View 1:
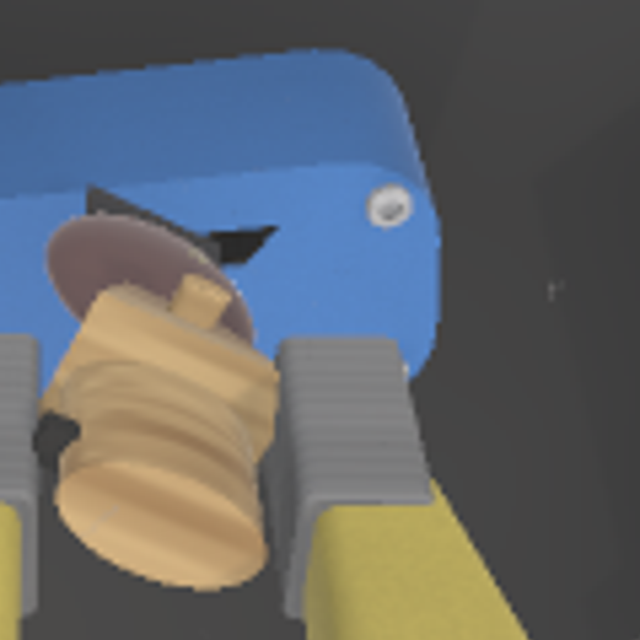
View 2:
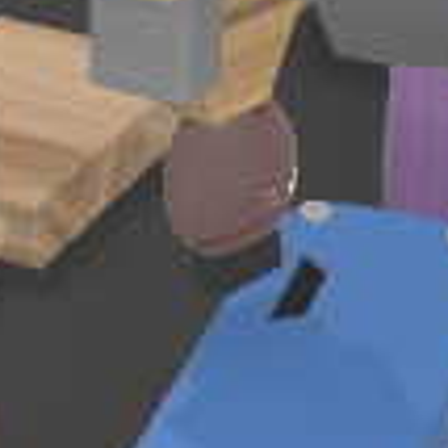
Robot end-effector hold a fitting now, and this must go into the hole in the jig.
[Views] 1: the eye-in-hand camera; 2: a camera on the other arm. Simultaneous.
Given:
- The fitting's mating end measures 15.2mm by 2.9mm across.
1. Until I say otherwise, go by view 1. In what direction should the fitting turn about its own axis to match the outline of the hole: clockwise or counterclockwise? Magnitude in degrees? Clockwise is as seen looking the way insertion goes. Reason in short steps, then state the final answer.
Across its tip, its midline runs from (88, 196) to (205, 251)
Matched to the hole, that would run from (82, 231) to (213, 217)
So it's rolled about 33° clockwise
Final answer: Counterclockwise, 33°
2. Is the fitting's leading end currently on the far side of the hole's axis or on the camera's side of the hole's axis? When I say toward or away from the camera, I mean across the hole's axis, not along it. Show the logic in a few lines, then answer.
View 1: tip at (147, 224), hole at (192, 252)
View 2: tip at (248, 277), hole at (301, 290)
Let g be the gap along the axis, d the offset away from view 1's camera, and s the offset to the right in view 1
s ≈ -4.4 mm
In view 1 it looks -3.4 mm out along the axis: 0.58 g + 0.81 d + 0.02 s = -3.4
In view 2 it looks 1.3 mm out along the axis: 0.84 g - 0.14 d + 0.52 s = 1.3
Solving: g = 3.2 mm, d = -6.4 mm
Final answer: Camera's side
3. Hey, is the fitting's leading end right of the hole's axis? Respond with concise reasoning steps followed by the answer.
Tip at (147, 224), hole at (192, 252)
Gap along the axis ≈ 3.2 mm
Pushed straight in, it lands at (146, 206)
Its miss has a component of 42.0 px left
Scale that way ≈ 9.47 px/mm
Offset = 42.0 / 9.47 = 4.4 mm
Final answer: No
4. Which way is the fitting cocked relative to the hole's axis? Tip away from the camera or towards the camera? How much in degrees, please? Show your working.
Tip at (147, 224)
50 mm back along its center line: (160, 486)
If it were straight, that would be at (170, 576)
The difference has a component of 83.3 px towards the camera
At about 8.86 px/mm, that's 83.3 / 8.86 = 9.4 mm
Its rear end leans asin(9.4 / 50) = 11° that way, so its tip points away from the camera
Final answer: Away, 11°
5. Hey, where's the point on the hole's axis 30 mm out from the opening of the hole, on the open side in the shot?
(210, 439)
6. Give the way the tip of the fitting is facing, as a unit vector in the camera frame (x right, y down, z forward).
[0.02, -0.54, 0.84]
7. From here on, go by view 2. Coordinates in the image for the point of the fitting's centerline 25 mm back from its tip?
(221, 113)
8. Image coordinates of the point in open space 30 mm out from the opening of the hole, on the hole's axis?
(312, 98)
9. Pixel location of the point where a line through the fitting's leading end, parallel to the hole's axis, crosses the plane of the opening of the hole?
(247, 297)
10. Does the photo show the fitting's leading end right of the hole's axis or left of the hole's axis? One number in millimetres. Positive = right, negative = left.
-7.4
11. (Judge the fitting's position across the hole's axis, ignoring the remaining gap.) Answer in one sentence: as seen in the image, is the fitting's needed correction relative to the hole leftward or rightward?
Its needed correction is rightward.
